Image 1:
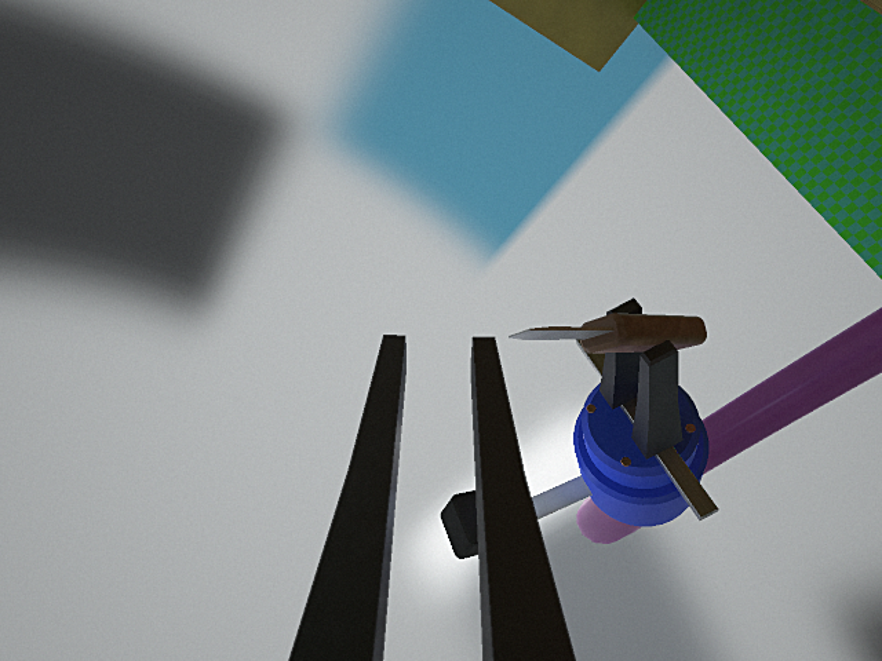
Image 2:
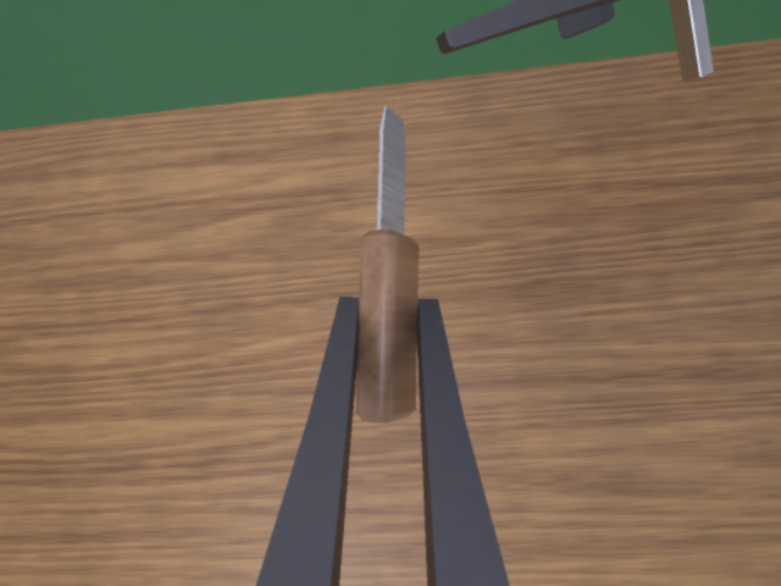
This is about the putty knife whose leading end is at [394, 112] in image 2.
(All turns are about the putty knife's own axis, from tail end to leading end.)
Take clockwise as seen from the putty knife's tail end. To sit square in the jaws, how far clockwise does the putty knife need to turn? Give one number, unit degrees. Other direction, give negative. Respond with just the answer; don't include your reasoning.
+30
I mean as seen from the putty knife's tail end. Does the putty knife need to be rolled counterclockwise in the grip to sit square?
No
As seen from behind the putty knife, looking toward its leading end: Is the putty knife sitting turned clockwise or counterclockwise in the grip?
Counterclockwise
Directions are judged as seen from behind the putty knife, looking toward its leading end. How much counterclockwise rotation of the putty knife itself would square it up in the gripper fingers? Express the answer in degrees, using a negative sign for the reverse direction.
-30
